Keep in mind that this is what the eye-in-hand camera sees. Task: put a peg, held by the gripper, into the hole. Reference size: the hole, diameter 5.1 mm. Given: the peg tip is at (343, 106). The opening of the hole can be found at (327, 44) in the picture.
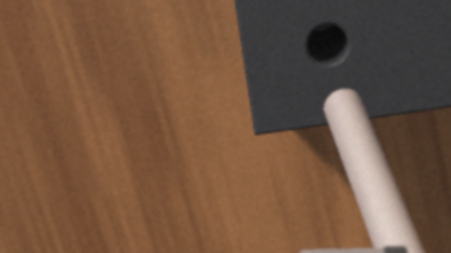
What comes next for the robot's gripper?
Swing the peg's rear end 8.0° left and 14.2° toward the top of the picture, pivoting on its tip. Then push it straight in.
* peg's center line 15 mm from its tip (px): (374, 185)
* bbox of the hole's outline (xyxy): [307, 24, 348, 64]
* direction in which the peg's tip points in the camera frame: [-0.11, -0.62, 0.78]
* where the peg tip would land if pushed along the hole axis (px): (327, 44)
